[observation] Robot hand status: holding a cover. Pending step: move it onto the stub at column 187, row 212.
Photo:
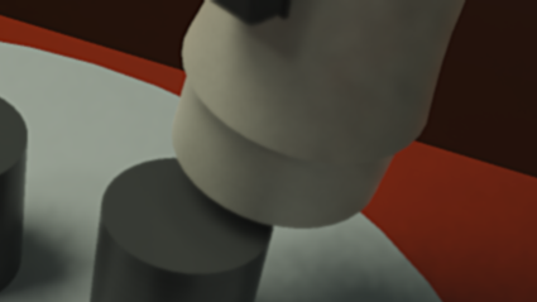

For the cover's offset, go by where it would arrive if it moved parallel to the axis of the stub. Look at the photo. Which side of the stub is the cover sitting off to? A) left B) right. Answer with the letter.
B

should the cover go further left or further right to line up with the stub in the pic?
further left

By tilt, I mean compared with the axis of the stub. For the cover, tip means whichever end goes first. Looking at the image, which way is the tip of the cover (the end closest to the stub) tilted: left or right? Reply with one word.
left

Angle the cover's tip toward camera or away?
toward

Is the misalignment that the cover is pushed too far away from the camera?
Yes

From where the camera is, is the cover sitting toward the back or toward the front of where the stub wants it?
back
